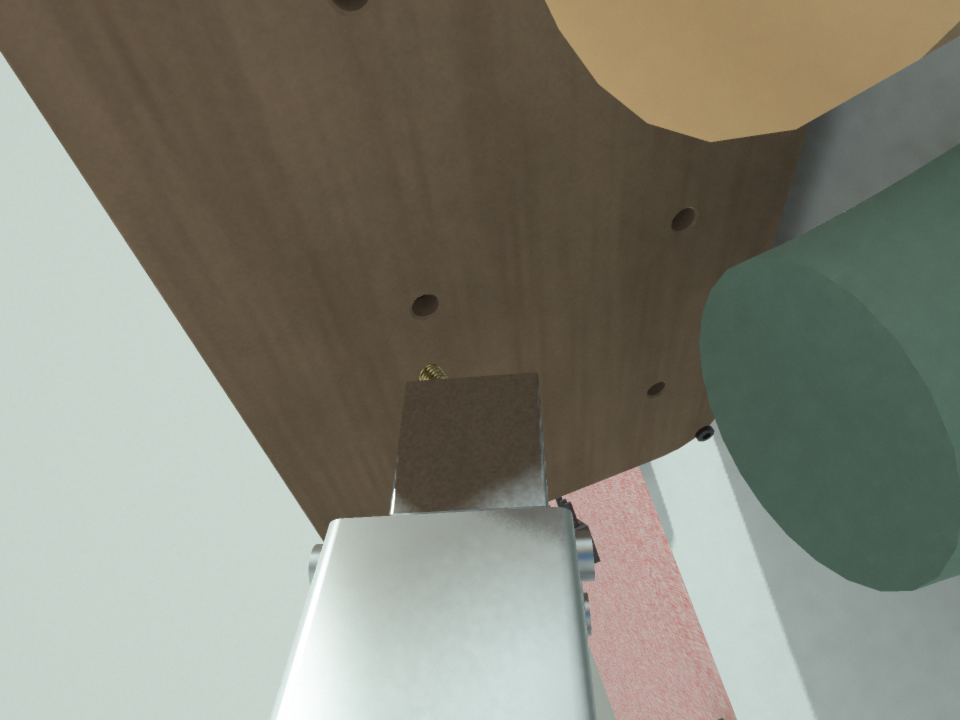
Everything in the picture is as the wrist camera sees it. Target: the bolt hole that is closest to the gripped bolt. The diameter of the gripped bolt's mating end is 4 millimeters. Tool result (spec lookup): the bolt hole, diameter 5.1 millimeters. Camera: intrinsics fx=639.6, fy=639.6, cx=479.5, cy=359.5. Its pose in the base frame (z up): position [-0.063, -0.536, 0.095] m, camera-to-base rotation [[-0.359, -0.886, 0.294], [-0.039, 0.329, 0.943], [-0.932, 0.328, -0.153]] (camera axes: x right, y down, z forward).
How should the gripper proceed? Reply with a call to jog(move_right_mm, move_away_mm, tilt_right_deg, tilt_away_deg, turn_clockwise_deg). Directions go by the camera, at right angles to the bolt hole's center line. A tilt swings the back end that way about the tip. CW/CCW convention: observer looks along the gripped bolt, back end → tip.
jog(4.1, -3.2, -11, -1, 0)
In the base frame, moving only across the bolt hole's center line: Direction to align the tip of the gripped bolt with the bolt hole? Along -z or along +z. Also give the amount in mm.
-z, 3.7 mm
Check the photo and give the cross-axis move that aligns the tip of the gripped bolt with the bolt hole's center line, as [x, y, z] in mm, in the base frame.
[1.5, -3.4, -3.7]
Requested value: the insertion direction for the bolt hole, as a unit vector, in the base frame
[0.92, 0.40, 0.00]
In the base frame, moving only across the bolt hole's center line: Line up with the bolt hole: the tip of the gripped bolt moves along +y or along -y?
-y
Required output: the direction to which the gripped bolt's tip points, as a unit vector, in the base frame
[0.90, 0.40, 0.19]
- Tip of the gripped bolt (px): (429, 372)
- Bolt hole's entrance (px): (426, 307)
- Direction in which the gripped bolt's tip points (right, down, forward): [-0.52, -0.60, 0.61]
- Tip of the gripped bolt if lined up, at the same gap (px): (446, 350)
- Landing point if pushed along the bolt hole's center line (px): (410, 328)
